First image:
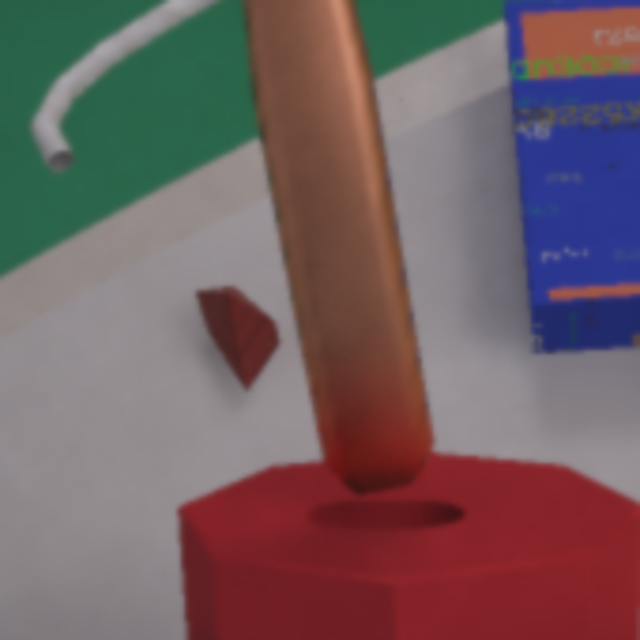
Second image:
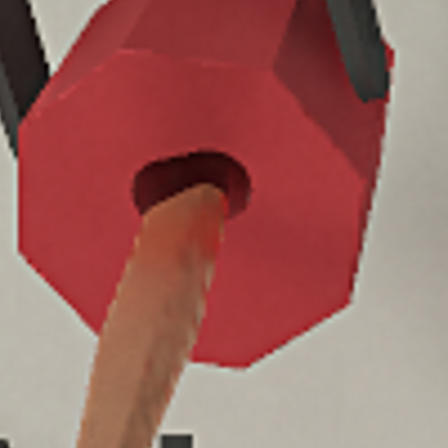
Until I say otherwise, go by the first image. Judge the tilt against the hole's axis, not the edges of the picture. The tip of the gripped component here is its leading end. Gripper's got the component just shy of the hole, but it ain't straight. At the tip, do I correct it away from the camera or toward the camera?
Toward
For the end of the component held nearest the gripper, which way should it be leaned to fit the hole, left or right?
right
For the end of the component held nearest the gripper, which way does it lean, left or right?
left
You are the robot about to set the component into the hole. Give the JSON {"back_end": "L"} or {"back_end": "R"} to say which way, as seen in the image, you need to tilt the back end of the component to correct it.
{"back_end": "R"}
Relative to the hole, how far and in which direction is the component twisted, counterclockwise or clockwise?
It's twisted 10° counterclockwise.
